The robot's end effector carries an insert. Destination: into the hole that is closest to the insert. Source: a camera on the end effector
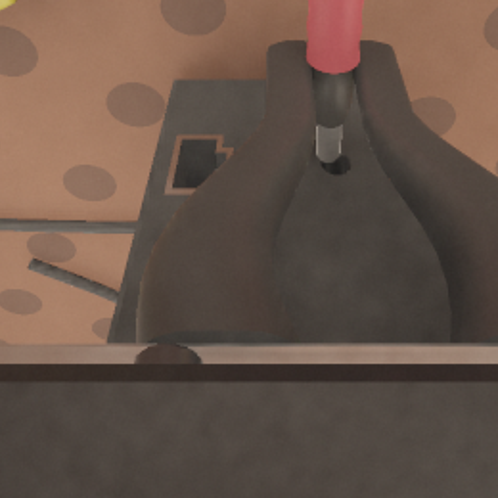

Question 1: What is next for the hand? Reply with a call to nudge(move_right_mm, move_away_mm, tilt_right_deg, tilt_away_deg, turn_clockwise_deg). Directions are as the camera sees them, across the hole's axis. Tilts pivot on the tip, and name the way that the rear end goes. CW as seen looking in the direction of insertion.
nudge(1.6, 0.2, 1, 2, 0)
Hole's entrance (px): (336, 163)
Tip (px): (327, 155)
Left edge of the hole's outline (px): (322, 161)
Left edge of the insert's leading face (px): (318, 154)
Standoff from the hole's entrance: 2.1 mm
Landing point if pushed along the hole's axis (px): (327, 163)
